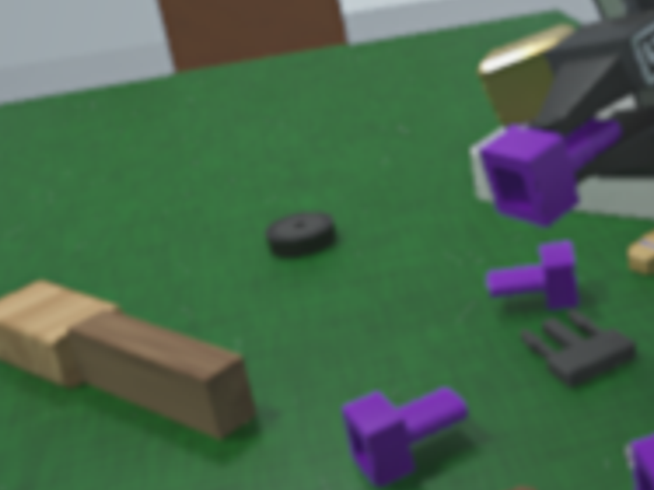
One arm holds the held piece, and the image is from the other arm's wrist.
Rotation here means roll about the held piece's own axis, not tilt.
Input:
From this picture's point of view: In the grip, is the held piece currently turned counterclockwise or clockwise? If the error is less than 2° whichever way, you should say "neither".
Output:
Clockwise

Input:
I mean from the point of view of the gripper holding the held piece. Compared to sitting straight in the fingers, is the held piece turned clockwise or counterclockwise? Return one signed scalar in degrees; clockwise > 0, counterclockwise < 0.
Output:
-12

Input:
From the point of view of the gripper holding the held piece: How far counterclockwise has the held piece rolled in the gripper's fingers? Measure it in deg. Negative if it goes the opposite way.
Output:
12

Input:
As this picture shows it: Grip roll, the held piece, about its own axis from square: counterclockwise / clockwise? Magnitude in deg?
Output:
12° clockwise
